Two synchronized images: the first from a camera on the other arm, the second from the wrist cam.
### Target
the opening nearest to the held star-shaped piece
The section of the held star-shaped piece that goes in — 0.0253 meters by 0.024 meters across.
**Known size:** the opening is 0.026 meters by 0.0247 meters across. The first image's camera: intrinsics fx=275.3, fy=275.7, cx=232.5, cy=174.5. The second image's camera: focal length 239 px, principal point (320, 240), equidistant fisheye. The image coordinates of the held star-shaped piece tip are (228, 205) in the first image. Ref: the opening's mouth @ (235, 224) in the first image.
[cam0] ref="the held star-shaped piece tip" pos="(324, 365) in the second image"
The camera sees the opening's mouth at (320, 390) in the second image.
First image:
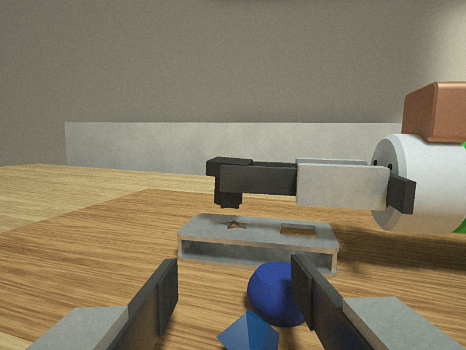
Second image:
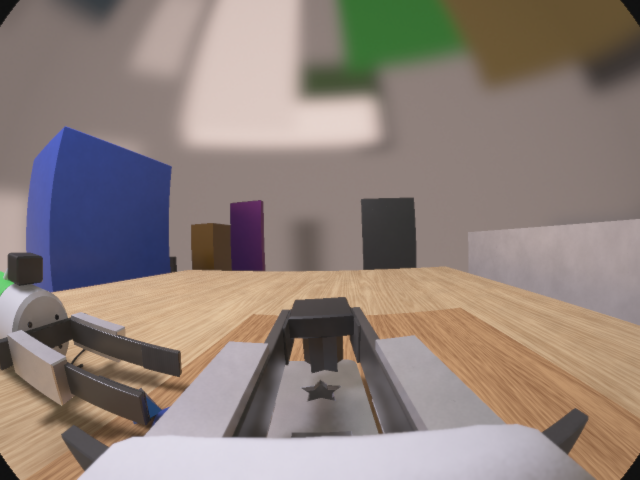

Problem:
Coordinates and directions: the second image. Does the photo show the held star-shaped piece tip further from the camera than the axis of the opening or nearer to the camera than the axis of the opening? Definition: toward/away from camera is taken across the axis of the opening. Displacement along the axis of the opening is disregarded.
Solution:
Further
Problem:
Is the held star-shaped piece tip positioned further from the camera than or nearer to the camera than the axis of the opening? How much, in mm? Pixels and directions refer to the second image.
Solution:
7 mm further
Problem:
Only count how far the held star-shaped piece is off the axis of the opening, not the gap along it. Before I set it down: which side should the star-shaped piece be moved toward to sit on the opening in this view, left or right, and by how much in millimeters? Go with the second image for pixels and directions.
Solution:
Left, 3 millimeters
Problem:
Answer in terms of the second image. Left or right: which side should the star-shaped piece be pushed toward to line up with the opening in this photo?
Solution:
left
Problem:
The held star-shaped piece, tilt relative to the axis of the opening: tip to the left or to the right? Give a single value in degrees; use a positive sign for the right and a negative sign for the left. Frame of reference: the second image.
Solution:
2
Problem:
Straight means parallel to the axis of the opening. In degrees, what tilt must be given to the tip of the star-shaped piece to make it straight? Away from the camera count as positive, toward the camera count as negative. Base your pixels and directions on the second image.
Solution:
-3°
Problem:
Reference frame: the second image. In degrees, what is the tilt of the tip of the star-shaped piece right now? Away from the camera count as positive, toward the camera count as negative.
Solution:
+3°
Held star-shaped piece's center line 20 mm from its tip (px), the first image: (229, 183)
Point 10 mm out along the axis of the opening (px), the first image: (235, 213)
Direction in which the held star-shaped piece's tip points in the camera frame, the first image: [-0.06, 0.98, 0.18]
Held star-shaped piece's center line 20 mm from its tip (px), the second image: (322, 337)
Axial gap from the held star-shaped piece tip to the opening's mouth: 16 mm
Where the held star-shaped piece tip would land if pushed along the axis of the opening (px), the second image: (324, 384)
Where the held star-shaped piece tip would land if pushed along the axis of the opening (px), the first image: (228, 222)
